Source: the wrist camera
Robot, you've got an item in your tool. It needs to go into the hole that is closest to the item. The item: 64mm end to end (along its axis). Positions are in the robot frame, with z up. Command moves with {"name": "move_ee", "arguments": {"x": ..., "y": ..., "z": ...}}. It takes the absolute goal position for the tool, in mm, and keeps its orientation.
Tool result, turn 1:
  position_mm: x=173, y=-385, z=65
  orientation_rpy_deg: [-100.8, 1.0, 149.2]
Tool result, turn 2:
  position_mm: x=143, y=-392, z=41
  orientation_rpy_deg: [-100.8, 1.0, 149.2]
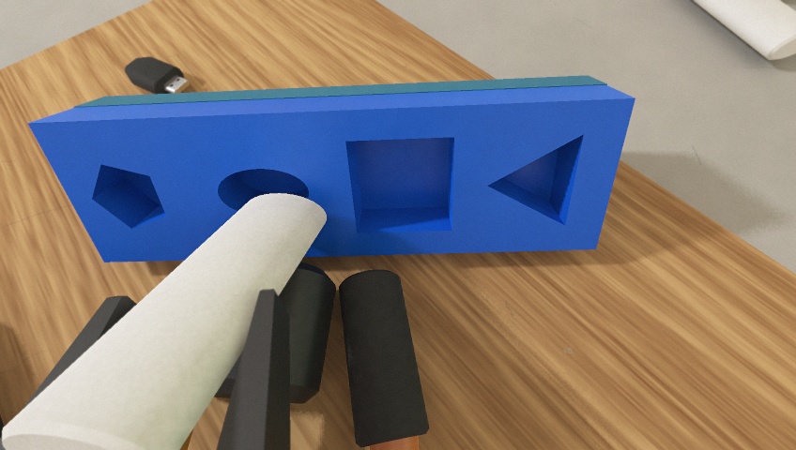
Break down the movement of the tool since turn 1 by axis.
x=-30, y=-7, z=-24
